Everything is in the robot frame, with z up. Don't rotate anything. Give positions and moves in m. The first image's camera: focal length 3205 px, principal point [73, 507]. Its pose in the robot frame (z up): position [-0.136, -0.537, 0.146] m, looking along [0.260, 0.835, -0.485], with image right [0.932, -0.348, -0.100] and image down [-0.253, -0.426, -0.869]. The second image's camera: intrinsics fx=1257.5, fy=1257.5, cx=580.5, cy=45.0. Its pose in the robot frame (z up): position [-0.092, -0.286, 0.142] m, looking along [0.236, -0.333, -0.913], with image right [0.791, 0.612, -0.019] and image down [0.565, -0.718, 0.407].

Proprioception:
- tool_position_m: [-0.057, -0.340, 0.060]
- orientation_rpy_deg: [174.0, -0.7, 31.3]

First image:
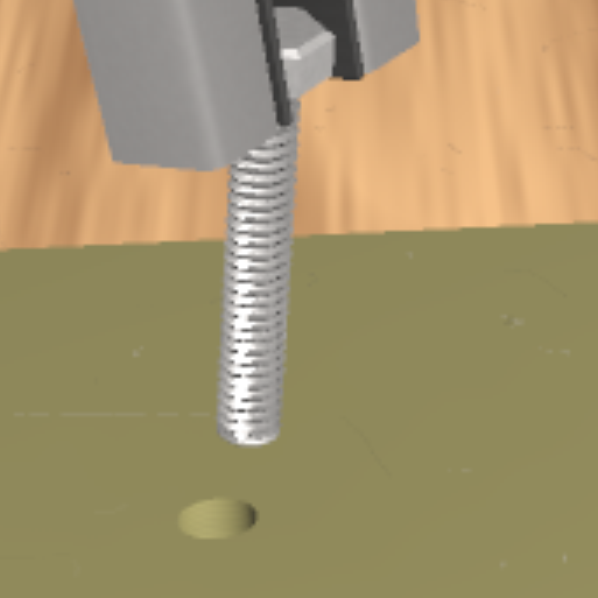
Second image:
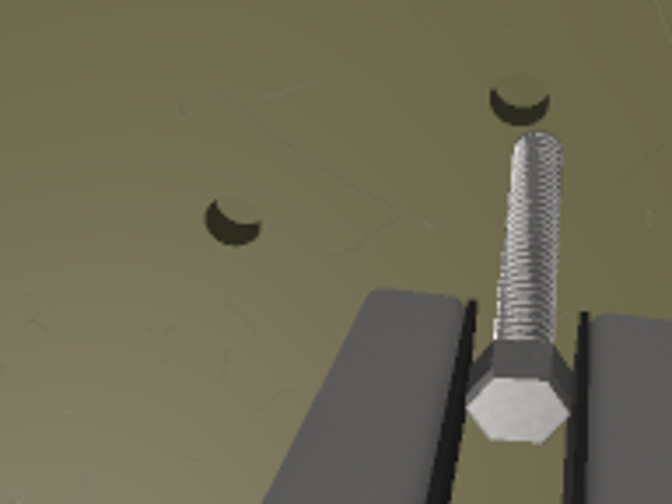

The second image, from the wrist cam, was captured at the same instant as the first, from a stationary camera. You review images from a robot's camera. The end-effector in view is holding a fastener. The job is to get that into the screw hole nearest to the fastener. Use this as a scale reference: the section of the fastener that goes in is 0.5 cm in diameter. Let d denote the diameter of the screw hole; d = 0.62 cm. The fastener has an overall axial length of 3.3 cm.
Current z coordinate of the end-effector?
0.060 m
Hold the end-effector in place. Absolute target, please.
[-0.057, -0.340, 0.060]
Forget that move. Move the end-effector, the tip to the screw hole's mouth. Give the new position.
[-0.060, -0.340, 0.053]
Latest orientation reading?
[174.0, -0.7, 31.3]
